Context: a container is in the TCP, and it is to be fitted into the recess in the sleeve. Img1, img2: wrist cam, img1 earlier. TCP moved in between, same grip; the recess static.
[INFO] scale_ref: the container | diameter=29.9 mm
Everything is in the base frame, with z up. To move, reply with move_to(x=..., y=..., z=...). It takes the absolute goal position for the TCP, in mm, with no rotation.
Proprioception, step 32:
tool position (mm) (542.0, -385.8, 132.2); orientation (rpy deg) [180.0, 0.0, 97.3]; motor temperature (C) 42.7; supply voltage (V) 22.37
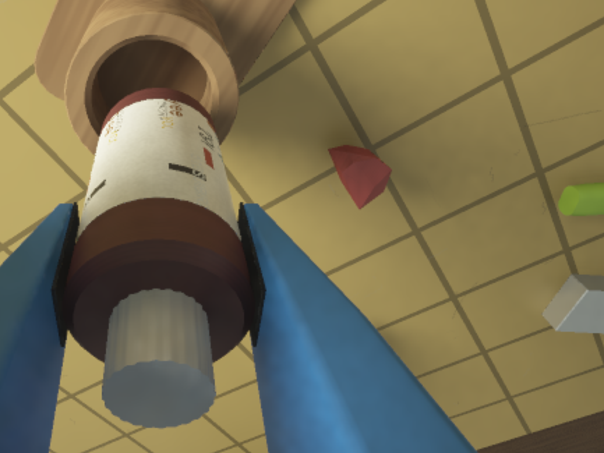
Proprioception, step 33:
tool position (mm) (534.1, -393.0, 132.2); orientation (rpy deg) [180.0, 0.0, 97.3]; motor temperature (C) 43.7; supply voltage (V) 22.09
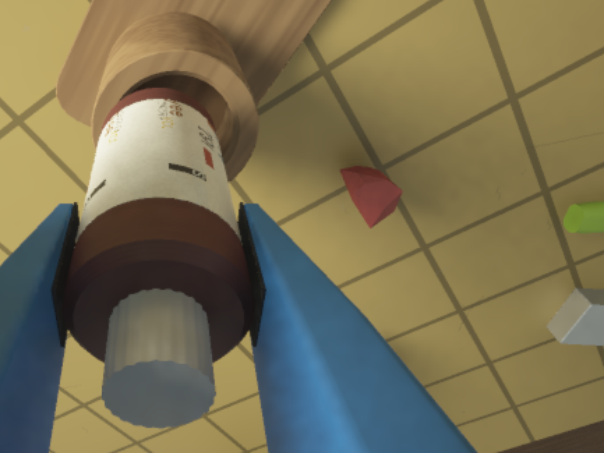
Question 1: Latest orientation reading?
[180.0, 0.0, 97.3]
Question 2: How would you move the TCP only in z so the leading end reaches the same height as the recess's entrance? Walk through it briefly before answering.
Now at (534.1, -393.0, 132.2)
Move by (0.0, 0.0, -3.6)
x: 534.1 + 0.0 = 534.1
y: -393.0 + 0.0 = -393.0
z: 132.2 - 3.6 = 128.6
So: move_to(x=534.1, y=-393.0, z=128.6)
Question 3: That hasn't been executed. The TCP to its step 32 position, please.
move_to(x=542.0, y=-385.8, z=132.2)
